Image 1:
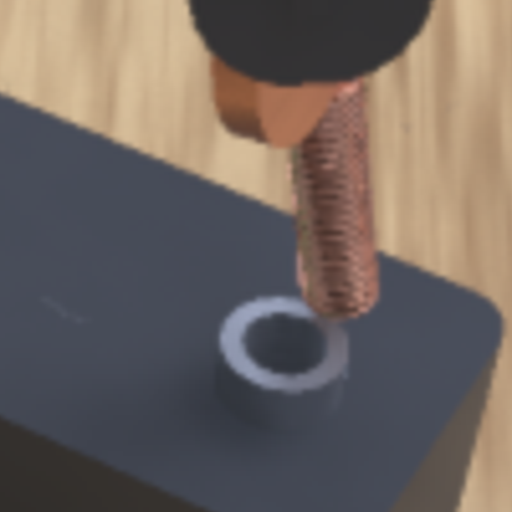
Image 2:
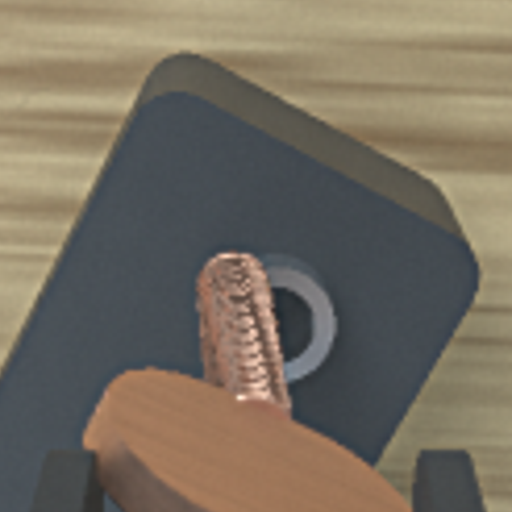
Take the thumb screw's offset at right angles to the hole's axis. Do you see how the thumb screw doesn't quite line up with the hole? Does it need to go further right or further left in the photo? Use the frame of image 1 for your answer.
It needs to go further left.
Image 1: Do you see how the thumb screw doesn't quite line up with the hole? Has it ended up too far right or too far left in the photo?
It's ended up too far right.
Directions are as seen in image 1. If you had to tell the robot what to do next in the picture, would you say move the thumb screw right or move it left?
I'd say move it left.
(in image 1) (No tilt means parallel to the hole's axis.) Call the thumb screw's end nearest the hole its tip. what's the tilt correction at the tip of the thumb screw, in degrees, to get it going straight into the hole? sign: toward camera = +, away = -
+5°
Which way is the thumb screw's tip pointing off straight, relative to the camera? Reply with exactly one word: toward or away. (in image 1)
away
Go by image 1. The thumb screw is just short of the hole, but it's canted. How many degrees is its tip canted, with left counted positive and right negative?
-11°
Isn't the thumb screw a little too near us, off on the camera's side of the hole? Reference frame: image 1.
No
